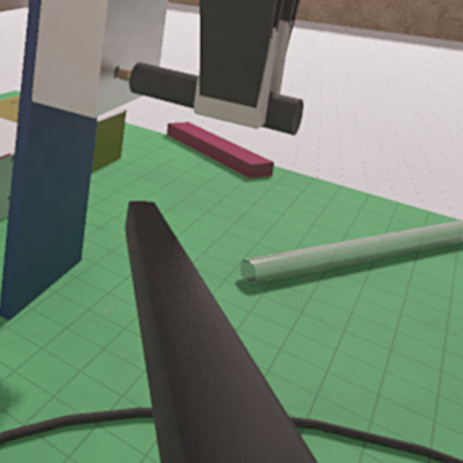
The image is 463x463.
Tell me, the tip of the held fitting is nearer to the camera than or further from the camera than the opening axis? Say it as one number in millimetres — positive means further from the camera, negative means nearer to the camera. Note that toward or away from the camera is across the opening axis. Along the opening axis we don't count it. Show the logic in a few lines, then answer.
Tip at (120, 73), opening at (116, 72)
Gap along the axis ≈ 1.5 mm
Pushed straight in, it lands at (116, 72)
Its miss has a component of 0.2 px nearer to the camera
Scale that way ≈ 1.25 px/mm
Offset = 0.2 / 1.25 = 0.2 mm
=> -0.2

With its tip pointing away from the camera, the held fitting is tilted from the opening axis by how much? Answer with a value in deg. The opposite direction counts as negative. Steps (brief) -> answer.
If it were straight, the held fitting would be seen about 68° from end-on
It's seen about 63° from end-on
Its back end leans 68 - 63 = 5° nearer to the camera, so its tip points further from the camera
=> 5

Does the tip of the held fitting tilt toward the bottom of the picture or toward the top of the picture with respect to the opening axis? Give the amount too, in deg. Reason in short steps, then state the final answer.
Tip at (120, 73)
50 mm back along its center line: (289, 115)
If it were straight, that would be at (293, 112)
The difference has a component of 4.0 px toward the bottom of the picture
At about 3.8 px/mm, that's 4.0 / 3.8 = 1.1 mm
Its back end leans asin(1.1 / 50) = 1° that way, so its tip points toward the top of the picture
=> Up, 1°
